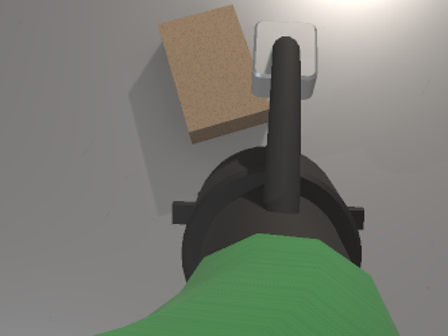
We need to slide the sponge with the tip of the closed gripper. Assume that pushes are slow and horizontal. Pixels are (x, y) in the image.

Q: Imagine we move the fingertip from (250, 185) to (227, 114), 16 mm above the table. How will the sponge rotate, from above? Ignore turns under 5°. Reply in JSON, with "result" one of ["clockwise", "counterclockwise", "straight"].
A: {"result": "straight"}
